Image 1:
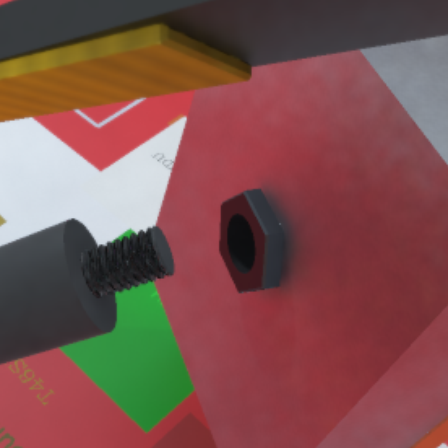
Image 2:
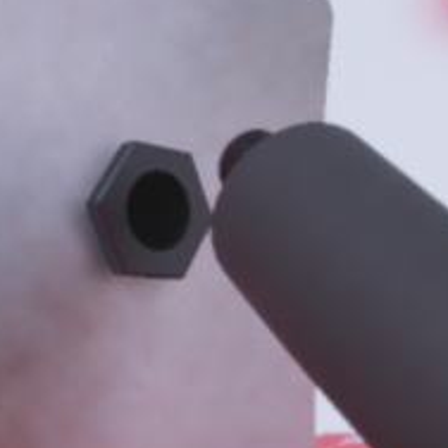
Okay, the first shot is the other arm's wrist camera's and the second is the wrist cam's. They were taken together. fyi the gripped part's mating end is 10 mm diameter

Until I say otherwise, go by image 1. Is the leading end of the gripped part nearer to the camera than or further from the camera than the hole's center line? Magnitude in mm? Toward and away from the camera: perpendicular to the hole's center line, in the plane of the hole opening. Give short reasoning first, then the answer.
Image 1: tip at [164, 249], hole at [240, 243]
Image 2: tip at [250, 162], hole at [159, 210]
Let g be the gap along the axis, d the offset away from image 1's camera, and s the offset downward in image 1
s ≈ -0.9 mm
In image 1 it looks 13.1 mm out along the axis: 0.9 g + 0.43 d = 13.1
In image 2 it looks 12.9 mm out along the axis: 0.58 g - 0.63 d + 0.52 s = 12.9
Solving: g = 17.1 mm, d = -5.4 mm
So: Nearer, 5.4 mm
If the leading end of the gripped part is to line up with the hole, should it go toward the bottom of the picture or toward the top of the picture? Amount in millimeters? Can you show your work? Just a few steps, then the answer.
Tip at [164, 249], hole at [240, 243]
Gap along the axis ≈ 17.1 mm
Pushed straight in, it lands at [253, 237]
Its miss has a component of 4.7 px toward the top of the picture
Scale that way ≈ 5.33 px/mm
Offset = 4.7 / 5.33 = 0.9 mm
So: Down, 0.9 mm
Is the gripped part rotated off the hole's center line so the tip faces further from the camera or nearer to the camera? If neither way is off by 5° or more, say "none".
Nearer
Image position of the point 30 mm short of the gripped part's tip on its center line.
[22, 298]
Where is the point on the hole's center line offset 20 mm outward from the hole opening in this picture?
[140, 258]
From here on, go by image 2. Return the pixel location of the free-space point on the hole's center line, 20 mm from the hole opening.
[248, 194]
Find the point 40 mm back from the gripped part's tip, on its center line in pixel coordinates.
[413, 325]
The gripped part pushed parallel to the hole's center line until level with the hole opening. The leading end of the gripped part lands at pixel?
[175, 178]
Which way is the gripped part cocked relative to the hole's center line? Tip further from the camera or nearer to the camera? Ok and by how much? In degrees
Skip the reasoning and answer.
Further, 20°
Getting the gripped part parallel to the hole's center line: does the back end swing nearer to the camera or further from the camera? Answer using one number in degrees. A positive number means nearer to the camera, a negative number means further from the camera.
-20
